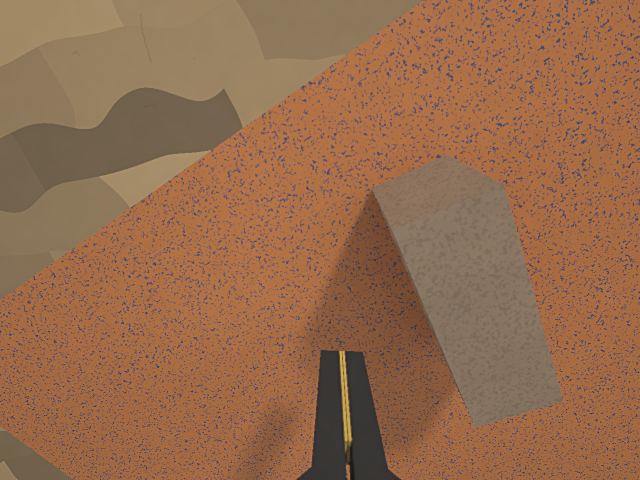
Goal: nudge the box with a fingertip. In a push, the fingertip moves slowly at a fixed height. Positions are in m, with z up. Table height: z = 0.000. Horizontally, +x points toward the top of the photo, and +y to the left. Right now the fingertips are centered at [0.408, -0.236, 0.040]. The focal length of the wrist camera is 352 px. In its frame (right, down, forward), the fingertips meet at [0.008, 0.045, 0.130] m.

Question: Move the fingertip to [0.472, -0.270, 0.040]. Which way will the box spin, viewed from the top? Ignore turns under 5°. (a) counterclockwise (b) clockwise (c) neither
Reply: b
